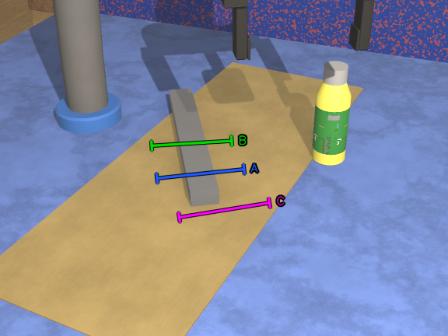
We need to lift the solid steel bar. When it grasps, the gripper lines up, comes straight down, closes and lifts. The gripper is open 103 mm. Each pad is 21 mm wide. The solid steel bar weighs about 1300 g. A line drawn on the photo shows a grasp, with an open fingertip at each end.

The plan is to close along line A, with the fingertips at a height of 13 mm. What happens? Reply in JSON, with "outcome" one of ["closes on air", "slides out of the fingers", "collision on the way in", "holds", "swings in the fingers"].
{"outcome": "swings in the fingers"}
